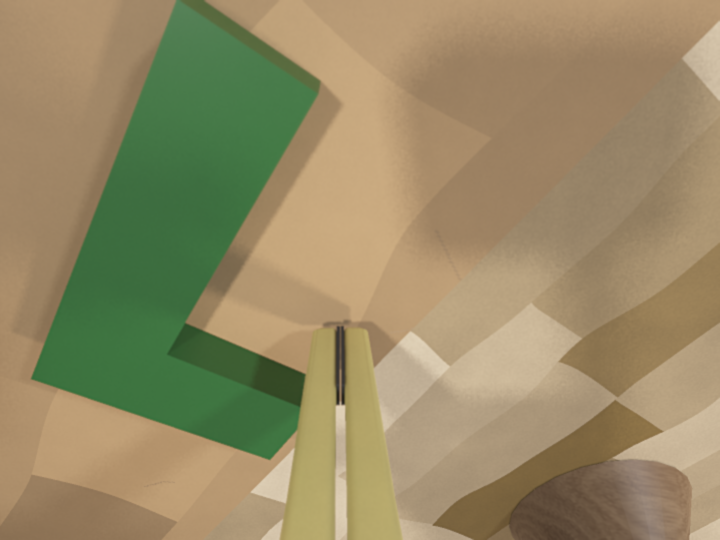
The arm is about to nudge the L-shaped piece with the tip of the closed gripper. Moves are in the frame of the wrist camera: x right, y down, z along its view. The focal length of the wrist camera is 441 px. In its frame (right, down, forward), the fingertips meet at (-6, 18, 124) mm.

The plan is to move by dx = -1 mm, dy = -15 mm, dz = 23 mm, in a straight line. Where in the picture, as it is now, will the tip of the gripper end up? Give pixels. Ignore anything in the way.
(339, 280)

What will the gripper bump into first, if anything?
The table

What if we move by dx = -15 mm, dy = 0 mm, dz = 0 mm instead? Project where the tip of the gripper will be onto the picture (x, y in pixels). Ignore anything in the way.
(286, 335)
